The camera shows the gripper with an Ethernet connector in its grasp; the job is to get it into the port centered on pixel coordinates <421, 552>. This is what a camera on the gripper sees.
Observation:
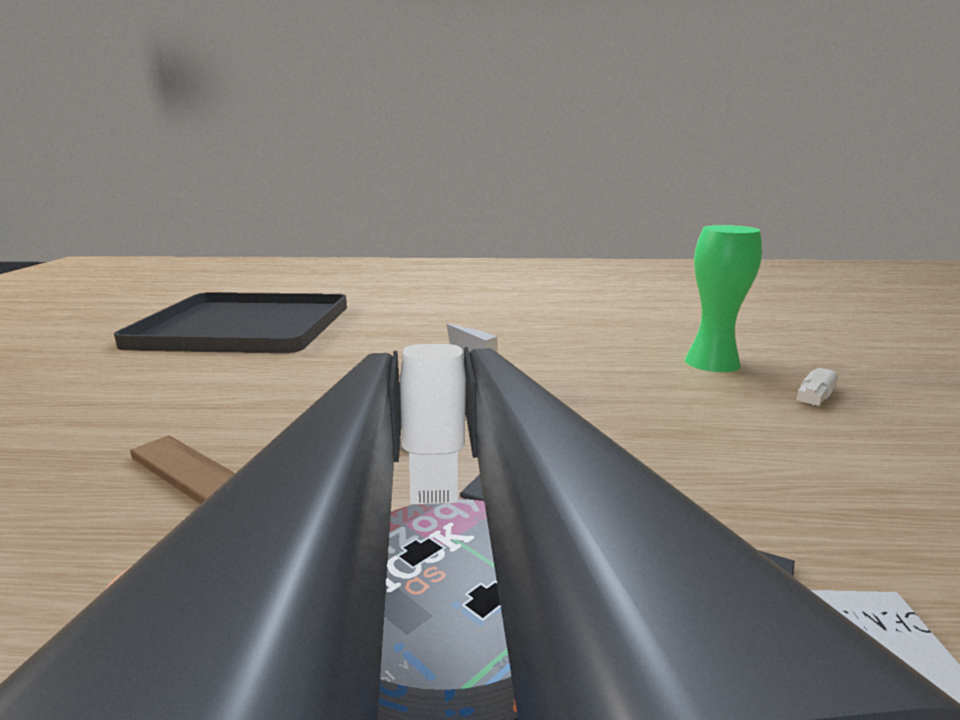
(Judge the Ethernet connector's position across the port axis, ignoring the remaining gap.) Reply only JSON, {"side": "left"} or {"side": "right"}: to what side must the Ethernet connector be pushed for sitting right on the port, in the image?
{"side": "left"}

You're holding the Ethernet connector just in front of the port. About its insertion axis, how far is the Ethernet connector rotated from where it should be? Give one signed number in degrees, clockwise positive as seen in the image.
+40.2°

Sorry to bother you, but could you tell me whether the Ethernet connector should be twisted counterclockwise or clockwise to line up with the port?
Counterclockwise

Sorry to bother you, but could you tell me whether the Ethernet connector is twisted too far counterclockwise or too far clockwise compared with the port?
Clockwise

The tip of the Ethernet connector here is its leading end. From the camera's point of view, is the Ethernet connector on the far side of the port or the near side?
The near side

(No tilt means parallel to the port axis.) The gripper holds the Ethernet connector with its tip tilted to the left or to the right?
The tip is tilted to the left.
